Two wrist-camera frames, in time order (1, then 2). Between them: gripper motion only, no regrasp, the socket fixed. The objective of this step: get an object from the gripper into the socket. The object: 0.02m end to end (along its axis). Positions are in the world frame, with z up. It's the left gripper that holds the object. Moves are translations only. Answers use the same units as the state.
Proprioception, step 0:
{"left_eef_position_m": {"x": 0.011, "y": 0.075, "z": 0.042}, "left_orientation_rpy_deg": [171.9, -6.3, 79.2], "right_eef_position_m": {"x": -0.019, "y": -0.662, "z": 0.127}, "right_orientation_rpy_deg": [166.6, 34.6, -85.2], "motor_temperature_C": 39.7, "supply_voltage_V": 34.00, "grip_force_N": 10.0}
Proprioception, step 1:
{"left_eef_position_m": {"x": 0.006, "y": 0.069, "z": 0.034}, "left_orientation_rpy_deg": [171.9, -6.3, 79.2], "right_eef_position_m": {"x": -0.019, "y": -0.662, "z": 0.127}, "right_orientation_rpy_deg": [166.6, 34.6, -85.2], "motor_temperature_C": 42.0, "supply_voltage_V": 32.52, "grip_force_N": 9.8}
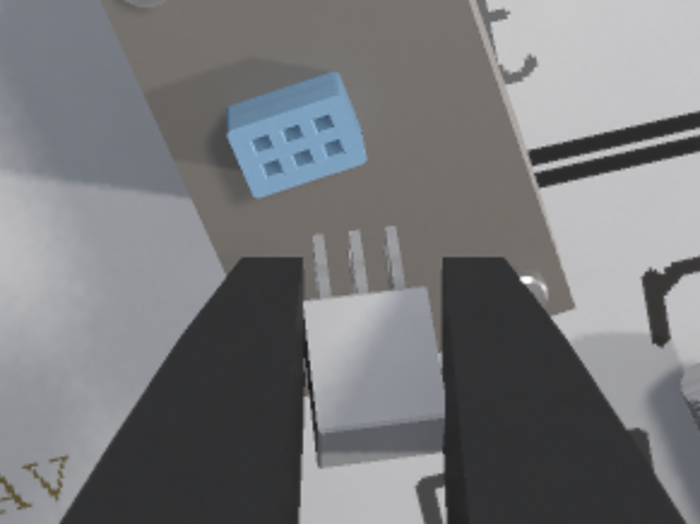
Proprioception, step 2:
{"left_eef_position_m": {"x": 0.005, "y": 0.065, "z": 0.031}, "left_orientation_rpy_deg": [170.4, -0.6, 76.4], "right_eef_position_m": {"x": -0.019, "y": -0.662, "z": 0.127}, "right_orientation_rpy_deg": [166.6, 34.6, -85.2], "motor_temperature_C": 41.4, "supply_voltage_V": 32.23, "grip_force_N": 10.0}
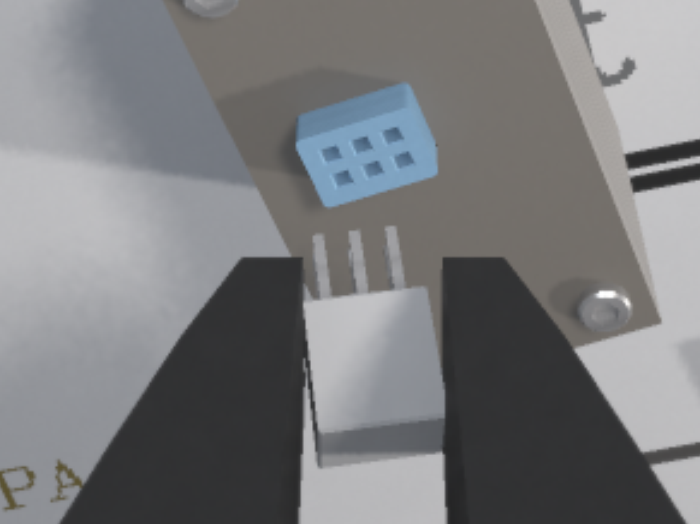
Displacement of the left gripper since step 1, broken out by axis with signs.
{"x": -0.001, "y": -0.004, "z": -0.003}
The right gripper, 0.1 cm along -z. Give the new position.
{"x": -0.019, "y": -0.662, "z": 0.126}
